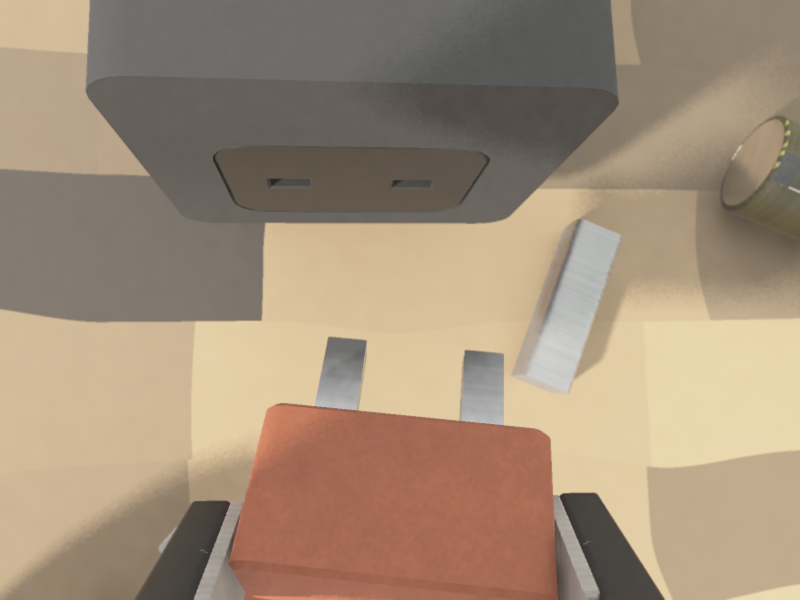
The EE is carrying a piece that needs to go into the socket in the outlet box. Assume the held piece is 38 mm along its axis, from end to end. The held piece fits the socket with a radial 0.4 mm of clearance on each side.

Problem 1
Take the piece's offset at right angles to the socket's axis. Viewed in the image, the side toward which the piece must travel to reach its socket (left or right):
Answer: Left

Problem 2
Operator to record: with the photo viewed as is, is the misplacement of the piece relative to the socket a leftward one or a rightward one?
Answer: Rightward

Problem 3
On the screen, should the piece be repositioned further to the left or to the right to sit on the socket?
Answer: It should be repositioned further to the left.

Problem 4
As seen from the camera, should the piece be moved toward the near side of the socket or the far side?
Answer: far

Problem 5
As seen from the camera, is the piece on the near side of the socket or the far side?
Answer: near

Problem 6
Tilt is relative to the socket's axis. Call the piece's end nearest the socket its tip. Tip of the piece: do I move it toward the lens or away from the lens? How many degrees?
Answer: Toward the lens, 29°

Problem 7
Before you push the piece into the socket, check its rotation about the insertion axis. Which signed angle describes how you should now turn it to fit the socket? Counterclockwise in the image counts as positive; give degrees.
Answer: -6°

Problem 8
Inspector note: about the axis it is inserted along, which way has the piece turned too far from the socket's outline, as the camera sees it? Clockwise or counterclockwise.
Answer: counterclockwise

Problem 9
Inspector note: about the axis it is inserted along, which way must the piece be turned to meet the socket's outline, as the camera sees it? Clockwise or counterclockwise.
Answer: clockwise

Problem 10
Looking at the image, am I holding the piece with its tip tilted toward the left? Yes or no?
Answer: No

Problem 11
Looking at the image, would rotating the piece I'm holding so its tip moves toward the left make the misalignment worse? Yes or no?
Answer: No
